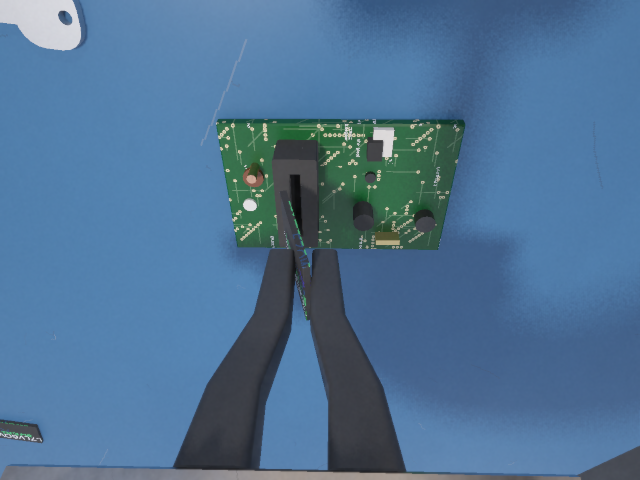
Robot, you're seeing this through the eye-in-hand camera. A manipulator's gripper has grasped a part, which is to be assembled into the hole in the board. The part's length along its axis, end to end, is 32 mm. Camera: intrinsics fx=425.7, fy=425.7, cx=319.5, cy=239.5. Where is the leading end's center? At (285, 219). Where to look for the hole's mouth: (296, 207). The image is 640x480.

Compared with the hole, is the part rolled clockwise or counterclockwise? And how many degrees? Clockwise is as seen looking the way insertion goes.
counterclockwise, 1 degree

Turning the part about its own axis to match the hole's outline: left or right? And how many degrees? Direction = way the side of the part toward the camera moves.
right, 1 degree

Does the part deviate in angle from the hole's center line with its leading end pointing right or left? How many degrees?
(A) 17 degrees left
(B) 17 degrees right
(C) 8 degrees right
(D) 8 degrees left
A

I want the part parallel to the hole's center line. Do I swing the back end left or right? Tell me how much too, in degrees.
left, 17 degrees

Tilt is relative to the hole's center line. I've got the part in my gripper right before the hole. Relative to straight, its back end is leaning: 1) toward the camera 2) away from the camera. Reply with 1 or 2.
2

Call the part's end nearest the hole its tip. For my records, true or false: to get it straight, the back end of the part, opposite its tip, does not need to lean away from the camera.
True

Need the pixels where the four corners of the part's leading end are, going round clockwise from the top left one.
(279, 190), (286, 189), (291, 244), (285, 245)

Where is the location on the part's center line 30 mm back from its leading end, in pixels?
(306, 290)

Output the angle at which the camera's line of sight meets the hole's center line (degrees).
35 degrees

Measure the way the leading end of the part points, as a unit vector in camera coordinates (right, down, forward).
[-0.25, -0.69, 0.68]

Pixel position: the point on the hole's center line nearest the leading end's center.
(294, 220)

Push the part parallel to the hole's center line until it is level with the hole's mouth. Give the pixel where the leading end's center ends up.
(287, 205)

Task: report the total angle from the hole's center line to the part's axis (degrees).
17 degrees
